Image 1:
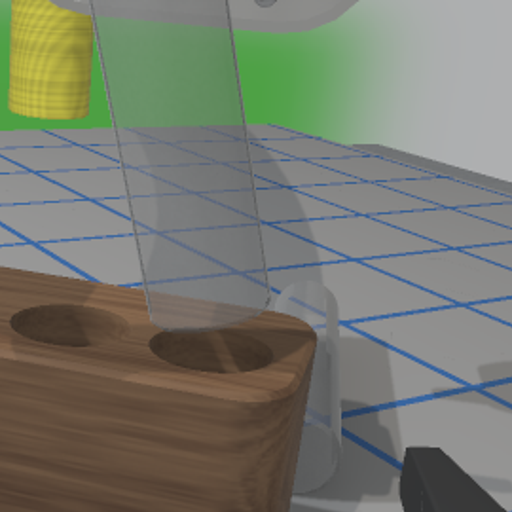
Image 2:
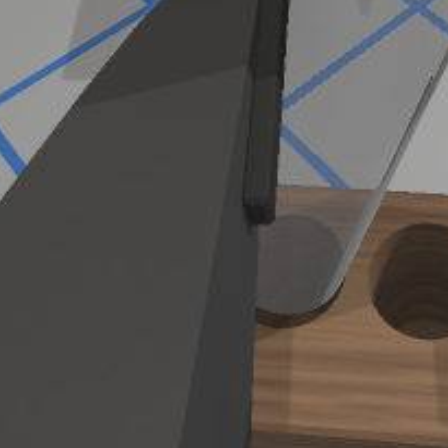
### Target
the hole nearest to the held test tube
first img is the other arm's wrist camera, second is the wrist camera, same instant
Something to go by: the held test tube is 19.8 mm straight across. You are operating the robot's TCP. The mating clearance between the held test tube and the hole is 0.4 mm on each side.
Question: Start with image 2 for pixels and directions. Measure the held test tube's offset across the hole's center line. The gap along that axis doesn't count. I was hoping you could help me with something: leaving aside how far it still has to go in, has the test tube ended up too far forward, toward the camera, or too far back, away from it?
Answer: forward
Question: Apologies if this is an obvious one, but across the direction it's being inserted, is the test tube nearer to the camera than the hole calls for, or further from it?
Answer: nearer
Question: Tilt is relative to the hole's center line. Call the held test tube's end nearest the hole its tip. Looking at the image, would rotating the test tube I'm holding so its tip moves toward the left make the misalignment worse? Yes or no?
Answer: Yes
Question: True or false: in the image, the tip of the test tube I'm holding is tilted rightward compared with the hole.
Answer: False
